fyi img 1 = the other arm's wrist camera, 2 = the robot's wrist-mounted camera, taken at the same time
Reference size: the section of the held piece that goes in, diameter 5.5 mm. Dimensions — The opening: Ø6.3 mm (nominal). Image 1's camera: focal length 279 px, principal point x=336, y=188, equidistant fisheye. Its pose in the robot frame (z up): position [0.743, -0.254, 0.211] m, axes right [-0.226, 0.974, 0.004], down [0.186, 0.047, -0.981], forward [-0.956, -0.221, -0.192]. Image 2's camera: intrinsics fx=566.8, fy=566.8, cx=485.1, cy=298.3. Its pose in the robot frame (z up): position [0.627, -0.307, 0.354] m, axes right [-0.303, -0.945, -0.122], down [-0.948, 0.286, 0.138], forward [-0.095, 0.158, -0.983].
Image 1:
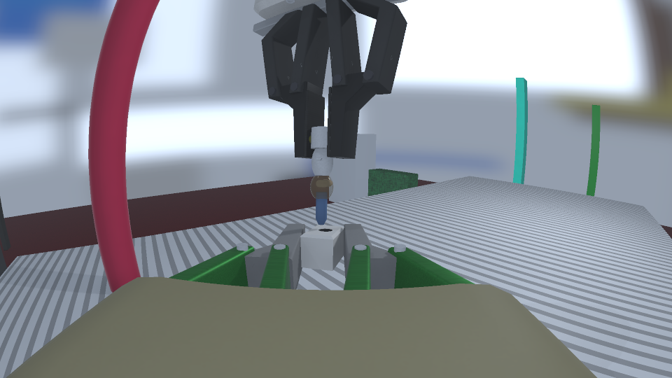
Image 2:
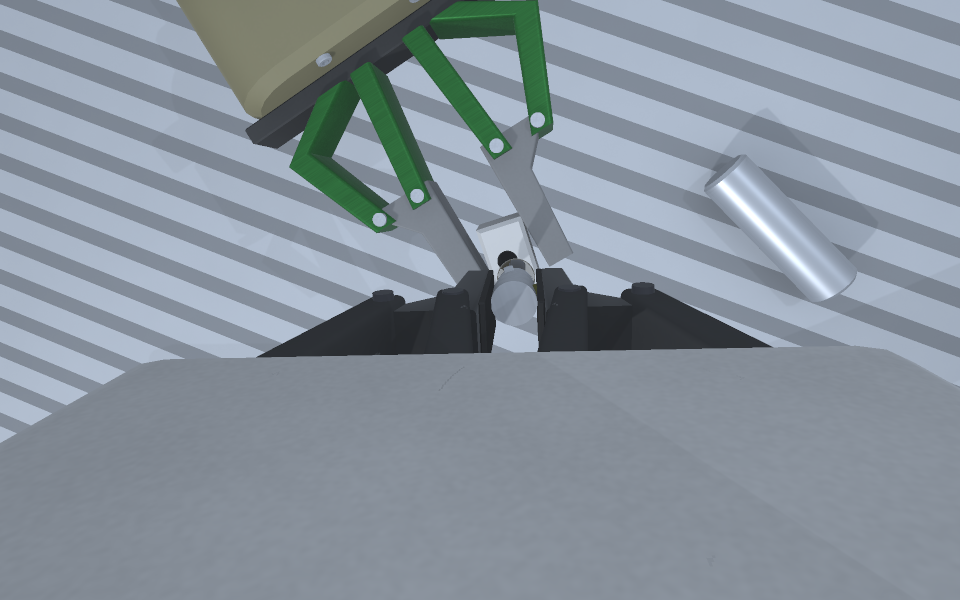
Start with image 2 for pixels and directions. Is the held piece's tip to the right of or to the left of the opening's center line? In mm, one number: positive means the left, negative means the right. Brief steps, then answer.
Tip at x=517, y=265, opening at x=507, y=260
Gap along the axis ≈ 2.3 mm
Pushed straight in, it lands at x=517, y=263
Its miss has a component of 9.7 px to the right
Scale that way ≈ 3.0 px/mm
Offset = 9.7 / 3.0 = 3.2 mm
So: -3.2
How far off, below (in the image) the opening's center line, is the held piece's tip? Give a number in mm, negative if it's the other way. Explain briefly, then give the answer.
Tip at x=517, y=265, opening at x=507, y=260
Gap along the axis ≈ 2.3 mm
Pushed straight in, it lands at x=517, y=263
Its miss has a component of 2.6 px toward the bottom of the picture
Scale that way ≈ 2.95 px/mm
Offset = 2.6 / 2.95 = 0.9 mm
So: 0.9
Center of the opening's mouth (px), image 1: x=325, y=230
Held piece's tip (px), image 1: x=321, y=224
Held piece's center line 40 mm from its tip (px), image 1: x=322, y=143
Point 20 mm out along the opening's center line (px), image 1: x=326, y=189
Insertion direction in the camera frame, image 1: [-0.02, 1.00, 0.06]
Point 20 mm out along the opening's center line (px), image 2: x=505, y=273
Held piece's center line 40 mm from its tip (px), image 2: x=514, y=296
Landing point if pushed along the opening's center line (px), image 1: x=321, y=229
